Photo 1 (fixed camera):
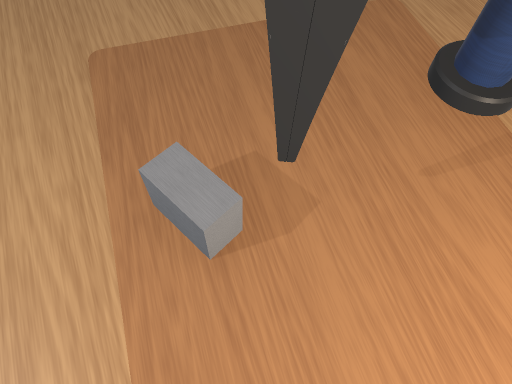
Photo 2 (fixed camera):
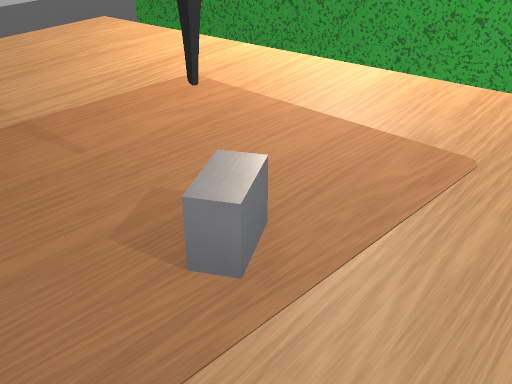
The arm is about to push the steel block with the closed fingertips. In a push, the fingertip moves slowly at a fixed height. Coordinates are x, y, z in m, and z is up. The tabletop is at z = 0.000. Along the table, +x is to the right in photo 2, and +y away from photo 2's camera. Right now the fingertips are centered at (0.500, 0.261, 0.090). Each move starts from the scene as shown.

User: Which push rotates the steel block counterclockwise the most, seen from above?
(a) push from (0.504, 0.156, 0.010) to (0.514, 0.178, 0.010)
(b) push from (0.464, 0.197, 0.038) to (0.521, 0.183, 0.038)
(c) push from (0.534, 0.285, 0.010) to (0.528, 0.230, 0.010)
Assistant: (b)

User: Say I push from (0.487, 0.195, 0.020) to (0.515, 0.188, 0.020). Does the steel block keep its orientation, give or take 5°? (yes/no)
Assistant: no

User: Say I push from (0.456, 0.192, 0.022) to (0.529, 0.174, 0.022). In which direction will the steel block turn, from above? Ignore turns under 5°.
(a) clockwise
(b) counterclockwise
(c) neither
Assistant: b

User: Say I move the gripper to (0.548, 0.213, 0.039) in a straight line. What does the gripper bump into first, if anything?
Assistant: The steel block

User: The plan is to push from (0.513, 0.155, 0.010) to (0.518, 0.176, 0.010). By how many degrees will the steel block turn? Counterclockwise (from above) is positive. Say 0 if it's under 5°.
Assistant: 0

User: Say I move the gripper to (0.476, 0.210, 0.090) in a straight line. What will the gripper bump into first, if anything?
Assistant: Nothing

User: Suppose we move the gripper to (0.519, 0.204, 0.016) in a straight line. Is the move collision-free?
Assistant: No

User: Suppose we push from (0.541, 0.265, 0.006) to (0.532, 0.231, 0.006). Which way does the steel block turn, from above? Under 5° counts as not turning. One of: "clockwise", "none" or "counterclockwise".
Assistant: none

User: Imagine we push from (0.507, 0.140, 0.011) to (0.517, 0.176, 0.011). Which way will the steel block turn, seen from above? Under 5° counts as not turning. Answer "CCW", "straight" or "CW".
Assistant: straight

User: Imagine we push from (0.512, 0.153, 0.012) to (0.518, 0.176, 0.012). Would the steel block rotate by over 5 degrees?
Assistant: No

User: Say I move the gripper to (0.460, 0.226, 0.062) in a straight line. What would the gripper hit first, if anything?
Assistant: Nothing
